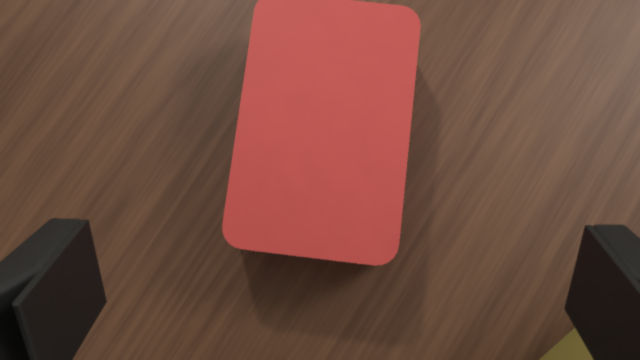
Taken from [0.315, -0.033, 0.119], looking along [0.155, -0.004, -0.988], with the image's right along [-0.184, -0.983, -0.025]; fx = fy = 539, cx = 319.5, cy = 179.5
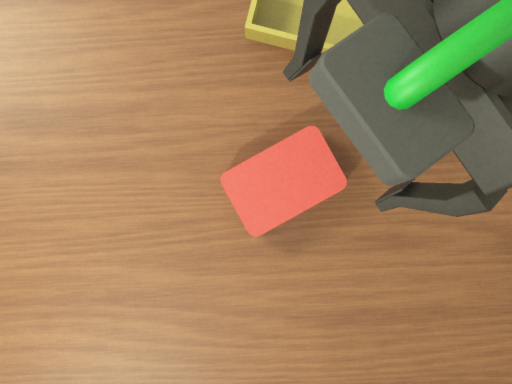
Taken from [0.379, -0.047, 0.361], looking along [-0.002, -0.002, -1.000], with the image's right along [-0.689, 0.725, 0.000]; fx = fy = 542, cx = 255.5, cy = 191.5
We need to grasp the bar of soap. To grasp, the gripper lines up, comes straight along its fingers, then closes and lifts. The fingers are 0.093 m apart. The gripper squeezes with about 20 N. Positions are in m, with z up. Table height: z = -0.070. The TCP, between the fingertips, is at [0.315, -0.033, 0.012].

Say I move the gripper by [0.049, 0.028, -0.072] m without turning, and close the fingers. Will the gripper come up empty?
Yes.

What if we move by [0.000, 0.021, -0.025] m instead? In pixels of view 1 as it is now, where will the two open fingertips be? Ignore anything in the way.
[58, 278] and [441, 283]

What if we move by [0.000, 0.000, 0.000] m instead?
[99, 261] and [574, 267]

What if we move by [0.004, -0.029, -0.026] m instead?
[256, 224] and [637, 229]

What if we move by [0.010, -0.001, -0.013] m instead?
[123, 216] and [539, 220]

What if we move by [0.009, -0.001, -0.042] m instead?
[163, 228] and [500, 232]

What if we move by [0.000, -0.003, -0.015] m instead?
[138, 259] and [555, 265]
